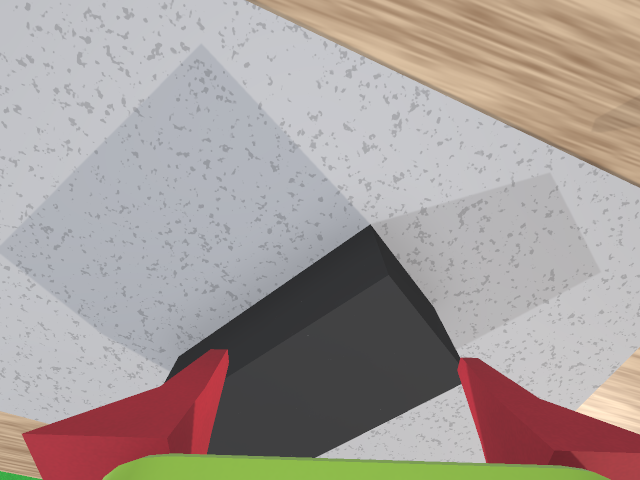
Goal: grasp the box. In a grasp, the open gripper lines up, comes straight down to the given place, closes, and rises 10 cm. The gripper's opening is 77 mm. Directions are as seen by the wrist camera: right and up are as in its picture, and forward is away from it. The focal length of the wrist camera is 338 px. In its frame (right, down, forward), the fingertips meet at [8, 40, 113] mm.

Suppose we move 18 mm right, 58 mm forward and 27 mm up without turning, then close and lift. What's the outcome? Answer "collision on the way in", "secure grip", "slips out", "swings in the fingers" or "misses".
slips out

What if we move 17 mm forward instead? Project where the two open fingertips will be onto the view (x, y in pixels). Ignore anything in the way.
[240, 340] and [441, 347]
